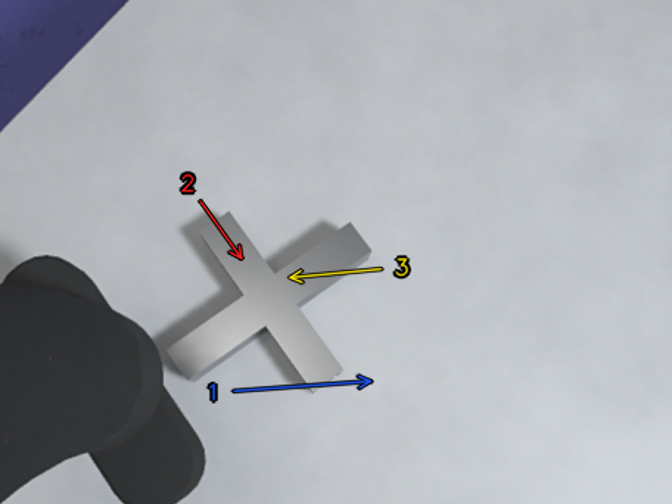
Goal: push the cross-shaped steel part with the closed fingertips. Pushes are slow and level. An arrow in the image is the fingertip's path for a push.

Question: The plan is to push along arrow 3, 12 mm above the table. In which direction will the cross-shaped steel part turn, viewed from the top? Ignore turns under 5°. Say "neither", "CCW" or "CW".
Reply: CCW
